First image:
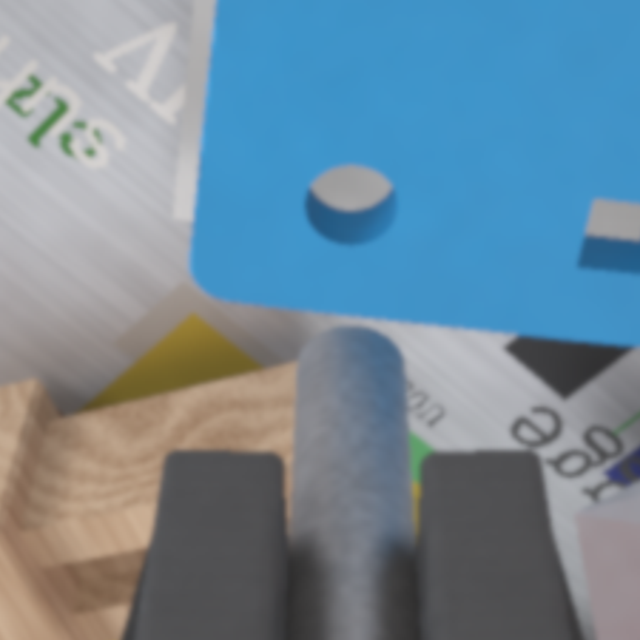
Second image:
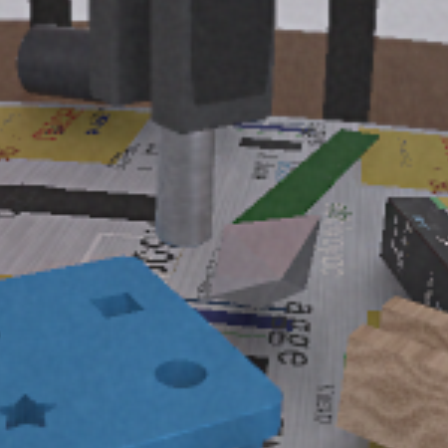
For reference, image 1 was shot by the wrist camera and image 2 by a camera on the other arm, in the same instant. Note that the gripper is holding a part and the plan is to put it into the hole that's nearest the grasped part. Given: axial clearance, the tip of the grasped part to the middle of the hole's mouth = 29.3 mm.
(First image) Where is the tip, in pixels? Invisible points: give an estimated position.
[351, 365]
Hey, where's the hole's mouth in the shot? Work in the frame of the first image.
[351, 206]
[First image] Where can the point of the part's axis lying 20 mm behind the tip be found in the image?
[351, 511]
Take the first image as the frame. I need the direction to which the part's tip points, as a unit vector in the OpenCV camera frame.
[0.00, -0.45, 0.89]
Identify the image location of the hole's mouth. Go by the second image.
[180, 373]
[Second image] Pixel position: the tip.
[183, 237]
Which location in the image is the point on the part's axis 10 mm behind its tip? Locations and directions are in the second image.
[184, 185]
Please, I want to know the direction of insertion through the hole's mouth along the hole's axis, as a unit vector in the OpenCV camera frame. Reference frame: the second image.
[0.01, 0.88, 0.47]
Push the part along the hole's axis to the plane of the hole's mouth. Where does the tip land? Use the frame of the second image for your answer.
[180, 373]
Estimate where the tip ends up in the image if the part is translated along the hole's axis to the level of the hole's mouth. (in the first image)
[351, 205]
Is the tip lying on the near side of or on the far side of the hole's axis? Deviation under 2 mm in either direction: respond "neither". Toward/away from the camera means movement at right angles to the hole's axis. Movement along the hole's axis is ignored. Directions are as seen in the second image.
neither
